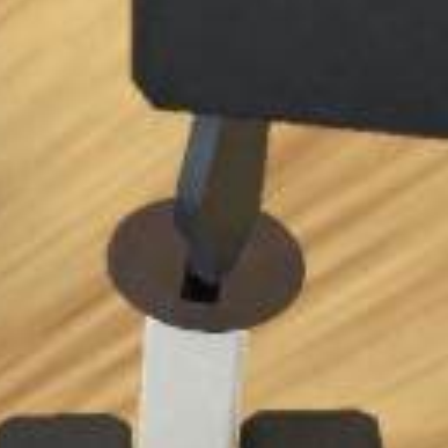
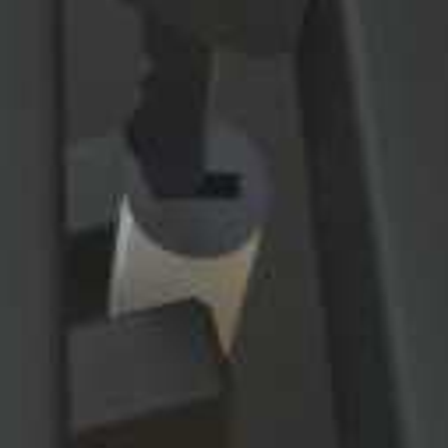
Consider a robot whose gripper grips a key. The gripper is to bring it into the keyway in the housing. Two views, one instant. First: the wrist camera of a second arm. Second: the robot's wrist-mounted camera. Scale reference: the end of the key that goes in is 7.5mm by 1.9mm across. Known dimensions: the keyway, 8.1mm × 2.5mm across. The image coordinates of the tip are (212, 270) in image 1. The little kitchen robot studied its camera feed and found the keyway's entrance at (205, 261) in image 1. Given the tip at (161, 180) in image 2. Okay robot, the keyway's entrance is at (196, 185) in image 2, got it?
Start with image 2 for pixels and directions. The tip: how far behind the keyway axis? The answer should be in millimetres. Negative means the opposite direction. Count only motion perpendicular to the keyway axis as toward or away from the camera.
-1.5
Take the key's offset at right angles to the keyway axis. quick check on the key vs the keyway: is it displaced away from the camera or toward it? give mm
toward the camera, 1.5 mm
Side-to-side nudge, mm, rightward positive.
3.2 mm
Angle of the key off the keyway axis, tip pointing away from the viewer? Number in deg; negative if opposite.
+0.8
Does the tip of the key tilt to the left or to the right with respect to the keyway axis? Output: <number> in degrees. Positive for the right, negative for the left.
+2.1
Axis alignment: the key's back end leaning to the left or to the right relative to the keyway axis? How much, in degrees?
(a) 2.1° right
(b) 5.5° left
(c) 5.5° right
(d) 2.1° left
d
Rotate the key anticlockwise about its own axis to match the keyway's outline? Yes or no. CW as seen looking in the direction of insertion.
yes
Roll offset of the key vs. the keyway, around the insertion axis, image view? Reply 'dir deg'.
cw 28.5
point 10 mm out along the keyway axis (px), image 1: (215, 147)
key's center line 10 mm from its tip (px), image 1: (222, 156)
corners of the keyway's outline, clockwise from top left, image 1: (194, 218), (230, 223), (217, 305), (178, 300)
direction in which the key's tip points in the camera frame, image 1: [0.01, 0.78, 0.62]
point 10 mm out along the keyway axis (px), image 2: (206, 136)
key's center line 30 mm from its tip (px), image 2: (175, 18)
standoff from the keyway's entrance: 2.5 mm
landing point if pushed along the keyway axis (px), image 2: (158, 193)
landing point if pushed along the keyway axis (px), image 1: (209, 298)
